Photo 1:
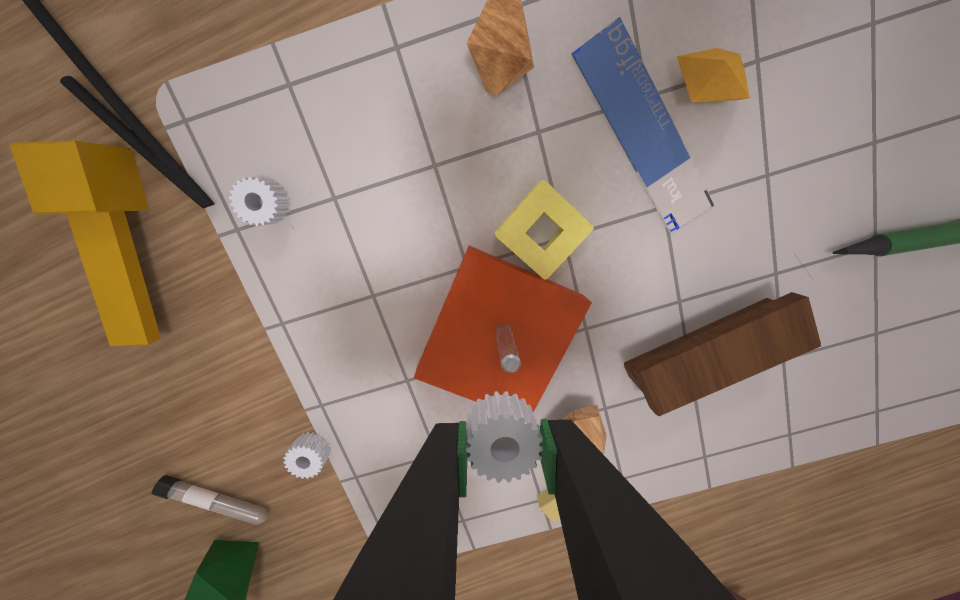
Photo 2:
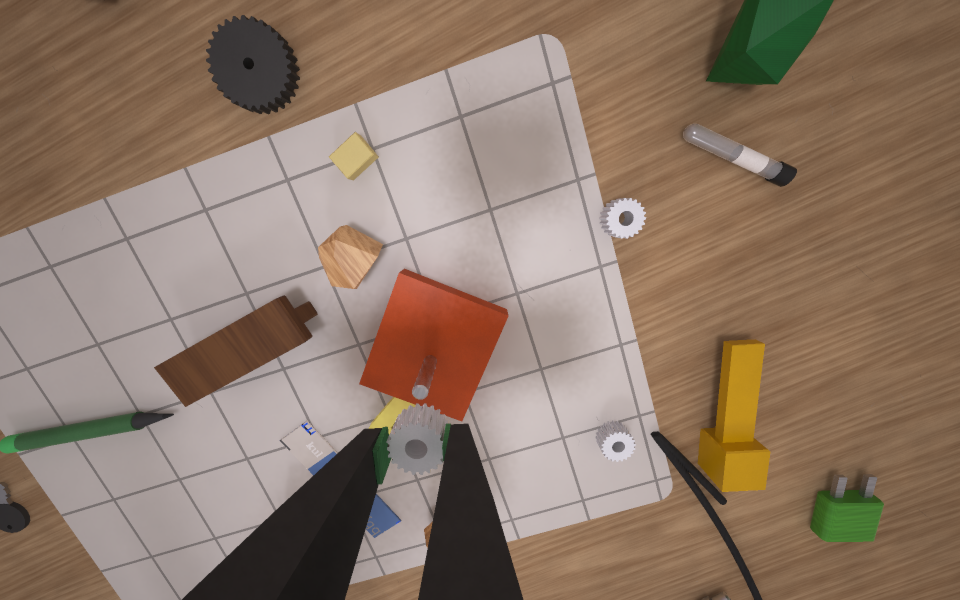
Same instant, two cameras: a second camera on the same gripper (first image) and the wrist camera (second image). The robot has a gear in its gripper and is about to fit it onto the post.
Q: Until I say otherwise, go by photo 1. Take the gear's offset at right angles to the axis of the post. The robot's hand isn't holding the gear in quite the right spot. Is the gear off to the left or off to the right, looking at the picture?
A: It's off to the left.
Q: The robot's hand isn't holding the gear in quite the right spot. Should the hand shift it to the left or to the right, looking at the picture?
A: It should shift it to the right.
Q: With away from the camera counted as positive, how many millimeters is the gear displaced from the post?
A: 1.9 mm
